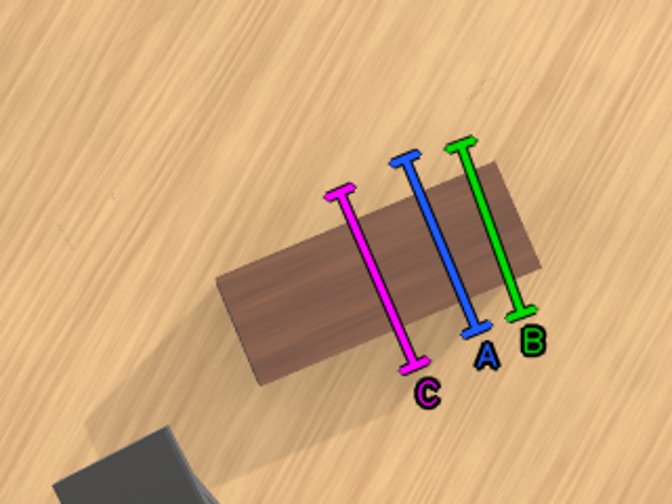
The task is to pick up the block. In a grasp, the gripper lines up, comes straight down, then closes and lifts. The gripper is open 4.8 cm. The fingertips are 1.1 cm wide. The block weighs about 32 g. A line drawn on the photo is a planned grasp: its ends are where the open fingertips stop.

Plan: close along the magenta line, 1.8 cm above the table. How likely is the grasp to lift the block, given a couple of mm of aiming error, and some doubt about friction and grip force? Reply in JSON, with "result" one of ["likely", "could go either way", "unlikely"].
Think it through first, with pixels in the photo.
Open fingertips: [339, 192] and [414, 365]
Way in: clear.
The fingers overlap it by 0.6 cm from their tips.
Width at the pads: 2.8 cm
Once gripped, the pads press on it head-on.
Weight: about 32 g
Center of mass: [371, 277], 0.0 cm horizontally from the middle of where it's gripped
The pads can hold that.
Answer: {"result": "likely"}
